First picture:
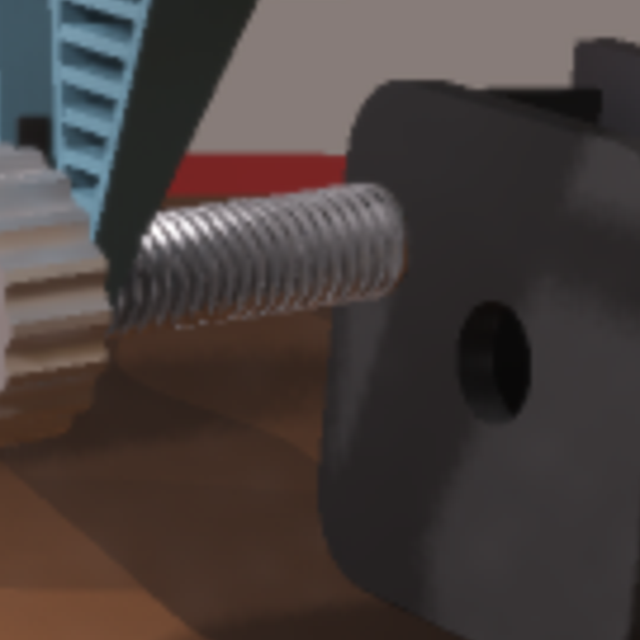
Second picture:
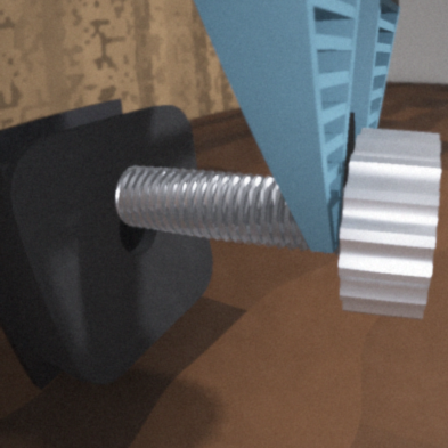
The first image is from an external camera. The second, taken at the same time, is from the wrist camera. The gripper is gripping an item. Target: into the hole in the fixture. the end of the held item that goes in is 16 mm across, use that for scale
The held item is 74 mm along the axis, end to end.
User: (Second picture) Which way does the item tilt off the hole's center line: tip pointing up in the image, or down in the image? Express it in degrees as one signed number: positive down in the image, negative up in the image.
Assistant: -1
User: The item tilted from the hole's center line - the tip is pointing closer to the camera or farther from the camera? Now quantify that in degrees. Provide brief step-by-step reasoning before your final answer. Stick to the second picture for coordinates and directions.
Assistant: If it were straight, the item would be seen about 43° from end-on
It's seen about 49° from end-on
Its rear end leans 49 - 43 = 6° farther from the camera, so its tip points closer to the camera
Answer: closer, 6°
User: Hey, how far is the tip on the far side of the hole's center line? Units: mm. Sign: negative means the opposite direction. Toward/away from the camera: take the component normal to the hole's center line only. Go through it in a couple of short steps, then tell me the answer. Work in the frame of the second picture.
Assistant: The second picture: tip at (133, 195), hole at (139, 227)
The first picture: tip at (376, 239), hole at (493, 363)
Let g be the gap along the axis, d the offset away from the second picture's camera, and s the offset downward in the second picture
s ≈ -8.8 mm
In the second picture it looks -2.9 mm out along the axis: 0.7 g + 0.72 d + 0.04 s = -2.9
In the first picture it looks 14.7 mm out along the axis: 0.81 g - 0.43 d + 0.4 s = 14.7
Solving: g = 13.6 mm, d = -16.8 mm
Answer: -16.8
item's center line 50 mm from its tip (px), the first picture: (77, 283)
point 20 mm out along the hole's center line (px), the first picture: (372, 370)
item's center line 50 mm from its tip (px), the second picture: (317, 216)
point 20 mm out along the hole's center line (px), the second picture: (186, 235)
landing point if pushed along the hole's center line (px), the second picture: (102, 192)
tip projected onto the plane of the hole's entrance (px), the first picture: (458, 236)
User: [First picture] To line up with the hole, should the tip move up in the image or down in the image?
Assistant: down
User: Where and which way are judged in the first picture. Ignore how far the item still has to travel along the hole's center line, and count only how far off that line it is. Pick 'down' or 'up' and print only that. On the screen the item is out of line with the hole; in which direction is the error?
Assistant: up
